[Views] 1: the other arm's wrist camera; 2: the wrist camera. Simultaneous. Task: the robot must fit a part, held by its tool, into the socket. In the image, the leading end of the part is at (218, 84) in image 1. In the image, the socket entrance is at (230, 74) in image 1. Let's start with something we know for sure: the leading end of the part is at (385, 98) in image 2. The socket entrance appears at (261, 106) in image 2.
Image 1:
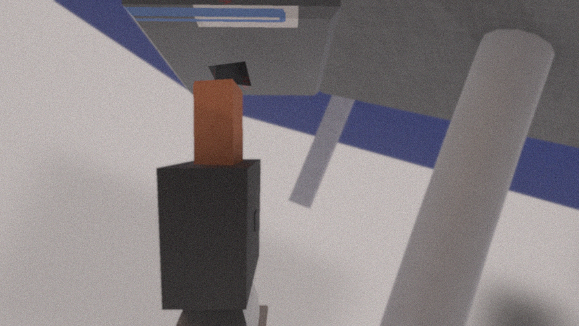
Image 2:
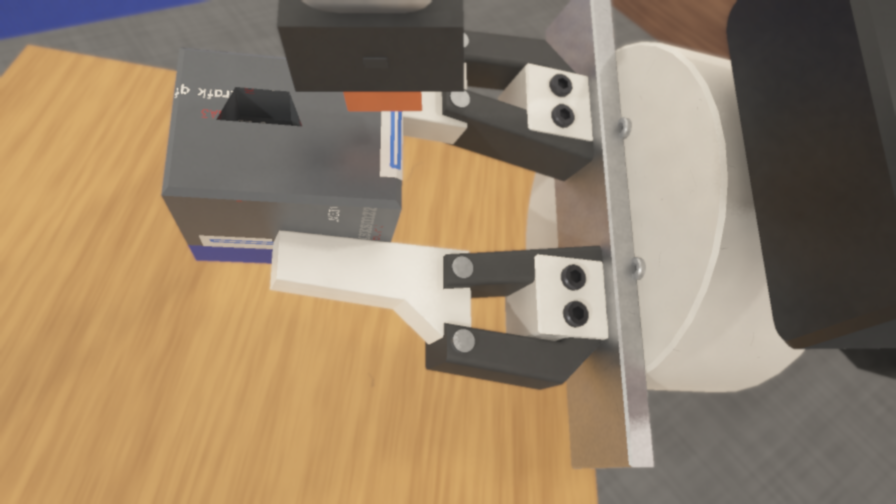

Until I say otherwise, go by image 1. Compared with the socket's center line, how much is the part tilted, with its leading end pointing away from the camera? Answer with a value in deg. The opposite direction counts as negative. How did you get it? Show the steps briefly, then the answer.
If it were straight, the part would be seen about 74° from end-on
It's seen about 83° from end-on
Its tail end leans 83 - 74 = 9° further from the camera, so its leading end points nearer to the camera
Final answer: -9

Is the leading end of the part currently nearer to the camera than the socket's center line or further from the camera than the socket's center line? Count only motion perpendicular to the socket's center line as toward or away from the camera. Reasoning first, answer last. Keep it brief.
Image 1: leading end at (218, 84), socket at (230, 74)
Image 2: leading end at (385, 98), socket at (261, 106)
Let g be the gap along the axis, d the offset away from image 1's camera, and s the offset to the right in image 1
s ≈ -1.8 mm
In image 1 it looks 1.5 mm out along the axis: 0.95 g + 0.3 d = 1.5
In image 2 it looks 20.7 mm across the axis (right is positive): -0.95 d - 0.32 s = 20.7
Solving: g = 8.3 mm, d = -21.2 mm
Final answer: nearer

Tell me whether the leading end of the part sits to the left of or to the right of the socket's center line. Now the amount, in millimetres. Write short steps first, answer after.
Leading end at (218, 84), socket at (230, 74)
Gap along the axis ≈ 8.3 mm
Pushed straight in, it lands at (220, 26)
Its miss has a component of 11.0 px to the left
Scale that way ≈ 6.2 px/mm
Offset = 11.0 / 6.2 = 1.8 mm
Final answer: left, 1.8 mm

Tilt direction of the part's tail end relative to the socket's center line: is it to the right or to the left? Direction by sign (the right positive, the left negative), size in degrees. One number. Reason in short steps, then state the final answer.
Leading end at (218, 84)
30 mm back along its center line: (220, 299)
If it were straight, that would be at (213, 309)
The difference has a component of 5.9 px to the right
At about 7.48 px/mm, that's 5.9 / 7.48 = 0.8 mm
Its tail end leans asin(0.8 / 30) = 2° that way, so its leading end points to the left
Final answer: +2
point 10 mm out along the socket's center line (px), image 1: (229, 127)
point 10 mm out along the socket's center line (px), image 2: (256, 75)
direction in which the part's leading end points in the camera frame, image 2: [-0.02, 0.30, 0.95]
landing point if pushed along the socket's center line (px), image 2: (381, 121)
